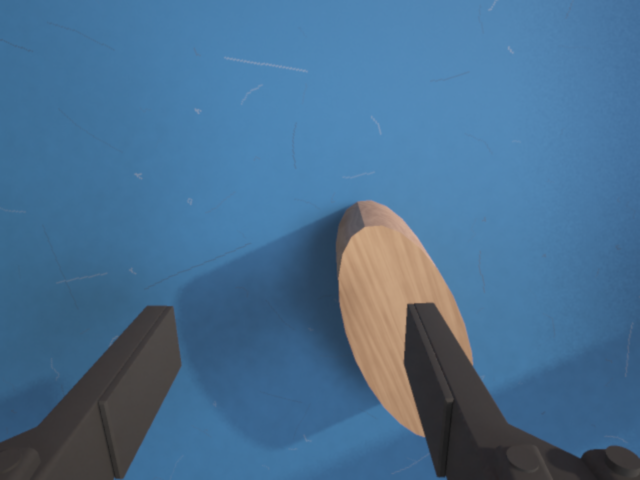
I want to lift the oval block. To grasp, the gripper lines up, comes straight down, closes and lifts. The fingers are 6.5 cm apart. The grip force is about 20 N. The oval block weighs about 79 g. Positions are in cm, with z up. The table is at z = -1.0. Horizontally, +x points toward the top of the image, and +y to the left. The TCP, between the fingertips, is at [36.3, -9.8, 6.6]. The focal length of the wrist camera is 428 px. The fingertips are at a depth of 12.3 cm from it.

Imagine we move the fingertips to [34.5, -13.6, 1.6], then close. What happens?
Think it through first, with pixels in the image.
Open fingertips: [316, 307] and [474, 306]
Their height above the table: 2.6 cm
Way in: clear.
The fingers overlap it by 1.2 cm from their tips.
Width at the pads: 5.0 cm
Once gripped, the pads press on it about 5° from head-on.
Weight: about 79 g
Center of mass: [401, 318], 1.0 cm horizontally from the middle of where it's gripped
The pads can hold that.
Answer: It's held firmly, and lifts cleanly.

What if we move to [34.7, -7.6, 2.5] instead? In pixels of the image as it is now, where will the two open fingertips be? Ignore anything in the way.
[160, 312] and [327, 311]
